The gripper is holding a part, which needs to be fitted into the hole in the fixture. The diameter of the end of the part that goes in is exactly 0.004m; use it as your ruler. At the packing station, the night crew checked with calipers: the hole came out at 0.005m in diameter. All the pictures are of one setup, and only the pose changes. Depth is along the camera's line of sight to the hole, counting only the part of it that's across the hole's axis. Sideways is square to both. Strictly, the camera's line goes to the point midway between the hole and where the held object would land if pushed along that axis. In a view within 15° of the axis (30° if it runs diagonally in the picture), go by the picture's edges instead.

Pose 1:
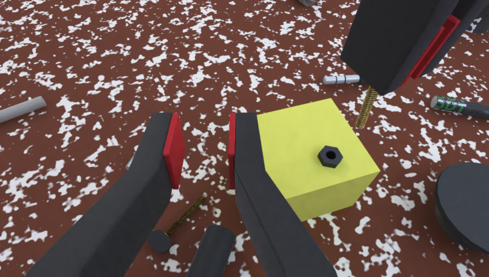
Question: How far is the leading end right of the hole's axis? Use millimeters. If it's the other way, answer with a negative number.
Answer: 5.3

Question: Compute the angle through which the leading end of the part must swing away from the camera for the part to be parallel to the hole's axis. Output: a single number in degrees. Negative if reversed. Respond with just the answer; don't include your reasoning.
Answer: 2
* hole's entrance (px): (331, 154)

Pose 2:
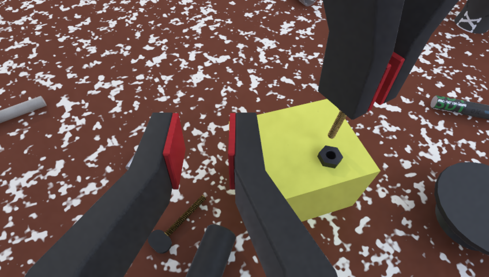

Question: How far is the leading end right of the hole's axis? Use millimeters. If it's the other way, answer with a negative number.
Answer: -4.0

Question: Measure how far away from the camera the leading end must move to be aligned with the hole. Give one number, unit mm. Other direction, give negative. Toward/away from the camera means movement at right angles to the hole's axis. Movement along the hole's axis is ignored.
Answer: -10.1

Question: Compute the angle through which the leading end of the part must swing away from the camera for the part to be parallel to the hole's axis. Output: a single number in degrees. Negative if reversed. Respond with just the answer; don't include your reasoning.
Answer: -1
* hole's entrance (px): (331, 154)

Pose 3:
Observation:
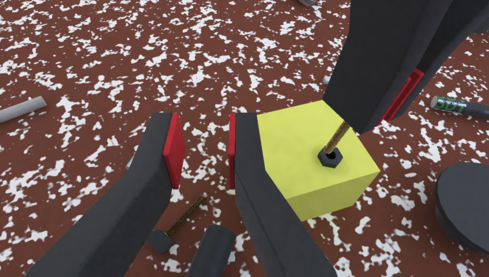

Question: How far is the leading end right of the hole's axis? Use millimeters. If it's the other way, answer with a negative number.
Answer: -2.5

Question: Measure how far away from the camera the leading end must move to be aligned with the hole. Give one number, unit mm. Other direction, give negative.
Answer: 3.2
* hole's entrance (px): (331, 154)

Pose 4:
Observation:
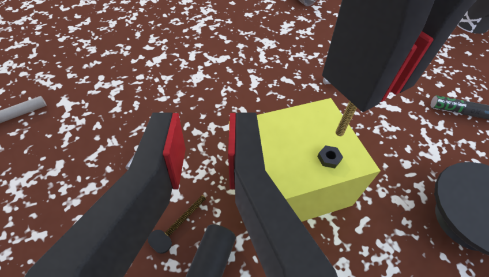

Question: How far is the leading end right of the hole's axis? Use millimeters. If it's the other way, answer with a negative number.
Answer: -0.9

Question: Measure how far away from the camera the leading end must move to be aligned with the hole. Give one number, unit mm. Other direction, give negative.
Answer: 1.3
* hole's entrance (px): (331, 154)

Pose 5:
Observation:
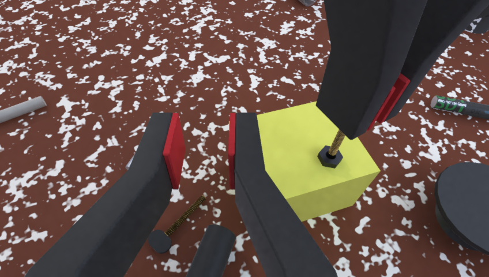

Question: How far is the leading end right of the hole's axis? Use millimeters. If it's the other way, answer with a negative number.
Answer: 0.0

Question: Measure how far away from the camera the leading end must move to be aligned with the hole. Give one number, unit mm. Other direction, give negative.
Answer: 0.0

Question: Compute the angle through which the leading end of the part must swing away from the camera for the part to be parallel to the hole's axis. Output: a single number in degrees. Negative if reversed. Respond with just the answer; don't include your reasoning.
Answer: 0
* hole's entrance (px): (331, 154)

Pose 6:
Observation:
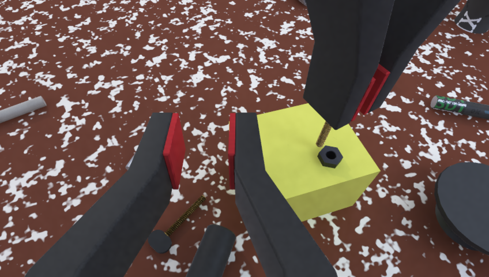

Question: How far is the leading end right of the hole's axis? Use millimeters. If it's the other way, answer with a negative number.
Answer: -7.4

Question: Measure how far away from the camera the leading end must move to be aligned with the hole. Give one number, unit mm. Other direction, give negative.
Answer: -3.0

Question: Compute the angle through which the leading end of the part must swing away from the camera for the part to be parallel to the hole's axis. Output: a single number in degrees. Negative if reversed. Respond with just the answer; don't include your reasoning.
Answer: 1
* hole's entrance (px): (331, 154)

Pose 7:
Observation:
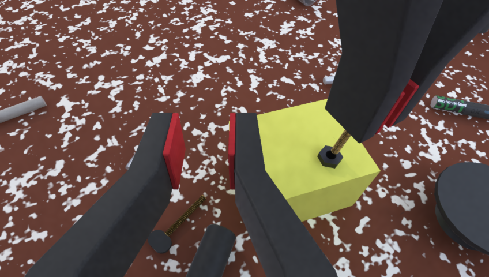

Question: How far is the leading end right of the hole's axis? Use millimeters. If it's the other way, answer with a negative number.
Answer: 0.8

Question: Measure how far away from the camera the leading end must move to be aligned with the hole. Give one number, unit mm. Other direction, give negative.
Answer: -2.9

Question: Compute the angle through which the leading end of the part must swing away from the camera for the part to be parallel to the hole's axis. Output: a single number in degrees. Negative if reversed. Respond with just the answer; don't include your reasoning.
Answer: -1
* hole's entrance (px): (331, 154)

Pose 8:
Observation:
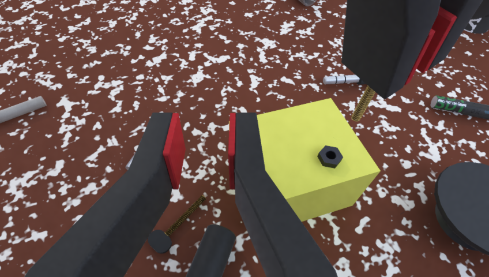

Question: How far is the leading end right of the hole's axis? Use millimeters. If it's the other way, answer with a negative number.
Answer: 2.4

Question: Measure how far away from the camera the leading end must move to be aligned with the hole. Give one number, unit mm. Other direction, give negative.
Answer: -4.0

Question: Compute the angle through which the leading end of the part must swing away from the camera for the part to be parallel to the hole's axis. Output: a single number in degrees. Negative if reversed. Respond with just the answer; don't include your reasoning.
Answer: -2
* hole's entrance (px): (331, 154)
